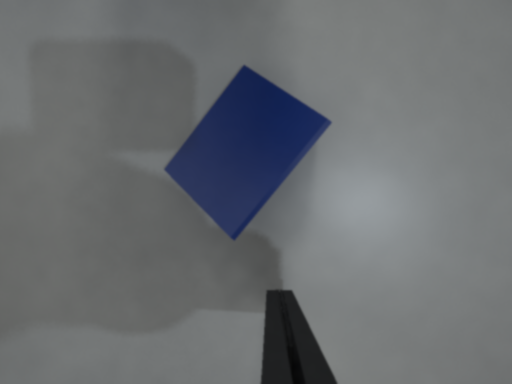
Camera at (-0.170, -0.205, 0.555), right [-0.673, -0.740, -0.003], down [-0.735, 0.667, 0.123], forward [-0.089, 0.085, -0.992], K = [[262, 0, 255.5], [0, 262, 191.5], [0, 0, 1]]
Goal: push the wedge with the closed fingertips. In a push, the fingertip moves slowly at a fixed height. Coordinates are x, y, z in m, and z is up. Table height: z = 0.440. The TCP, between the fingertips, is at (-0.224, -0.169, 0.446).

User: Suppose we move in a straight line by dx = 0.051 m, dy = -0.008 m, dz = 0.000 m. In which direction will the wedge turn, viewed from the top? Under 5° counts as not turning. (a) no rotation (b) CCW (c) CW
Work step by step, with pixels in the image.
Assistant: The push goes from (278, 305) to (213, 210).
In the image, it goes mostly up.
The center of mass is at (250, 156).
The push's line passes left of the center of mass.
Pushing up, left of the center of mass, turns it clockwise.
Answer: c

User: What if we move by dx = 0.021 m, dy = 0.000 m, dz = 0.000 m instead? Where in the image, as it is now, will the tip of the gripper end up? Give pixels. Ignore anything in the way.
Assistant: (247, 273)
